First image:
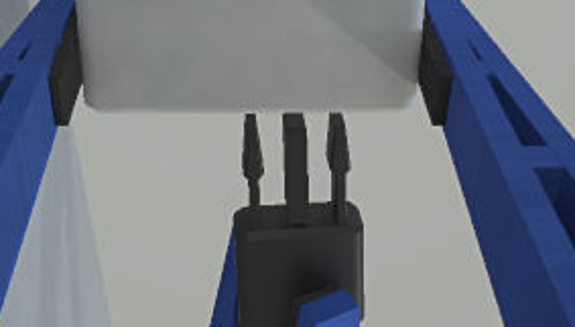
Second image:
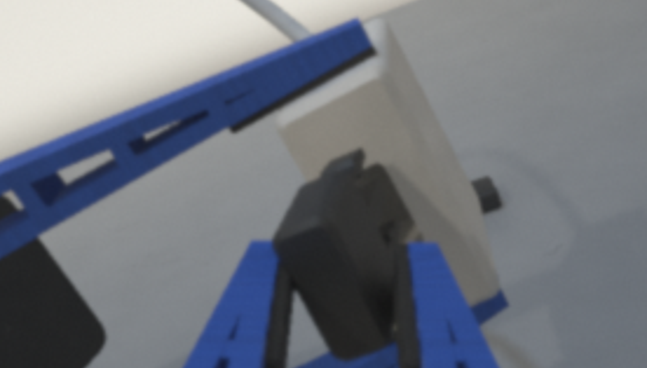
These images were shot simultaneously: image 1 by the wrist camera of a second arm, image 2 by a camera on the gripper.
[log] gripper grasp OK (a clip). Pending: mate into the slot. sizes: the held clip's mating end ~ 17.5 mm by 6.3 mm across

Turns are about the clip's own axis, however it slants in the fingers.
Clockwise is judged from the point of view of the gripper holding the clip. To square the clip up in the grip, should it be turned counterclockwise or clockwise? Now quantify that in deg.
clockwise, 27°
